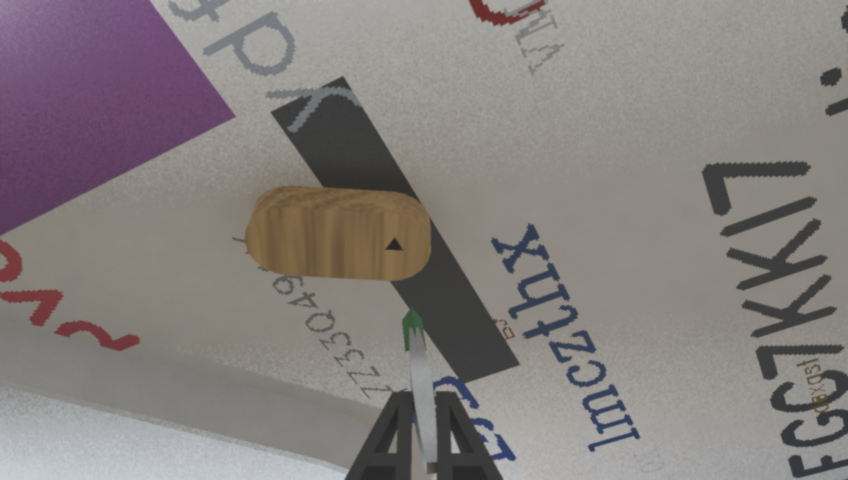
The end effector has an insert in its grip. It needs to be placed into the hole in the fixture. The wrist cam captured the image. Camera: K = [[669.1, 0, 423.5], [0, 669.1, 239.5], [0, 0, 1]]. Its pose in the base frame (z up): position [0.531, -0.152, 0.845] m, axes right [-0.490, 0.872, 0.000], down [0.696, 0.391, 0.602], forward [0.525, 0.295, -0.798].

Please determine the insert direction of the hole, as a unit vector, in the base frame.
[0.00, 0.00, -1.00]

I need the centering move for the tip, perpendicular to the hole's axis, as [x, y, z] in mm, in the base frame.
[6.5, -1.1, 0.0]

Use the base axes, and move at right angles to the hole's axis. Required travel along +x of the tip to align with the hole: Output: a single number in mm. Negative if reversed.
6.5

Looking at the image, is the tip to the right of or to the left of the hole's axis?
Right

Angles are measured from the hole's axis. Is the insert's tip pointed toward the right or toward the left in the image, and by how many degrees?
Toward the left, 6°

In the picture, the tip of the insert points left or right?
left

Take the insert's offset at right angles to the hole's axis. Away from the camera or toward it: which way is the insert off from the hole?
toward

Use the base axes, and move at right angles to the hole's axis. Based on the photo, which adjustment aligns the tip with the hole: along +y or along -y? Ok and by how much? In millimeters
-y, 1.1 mm

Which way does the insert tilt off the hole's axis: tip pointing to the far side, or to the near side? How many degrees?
0 deg

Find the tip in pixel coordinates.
(411, 315)

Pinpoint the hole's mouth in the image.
(394, 245)

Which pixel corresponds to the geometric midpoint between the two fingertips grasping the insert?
(424, 399)

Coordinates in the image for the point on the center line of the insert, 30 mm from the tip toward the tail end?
(430, 458)

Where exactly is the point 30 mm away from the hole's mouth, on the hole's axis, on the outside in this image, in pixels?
(388, 346)

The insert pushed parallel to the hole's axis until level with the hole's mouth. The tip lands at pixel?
(413, 226)
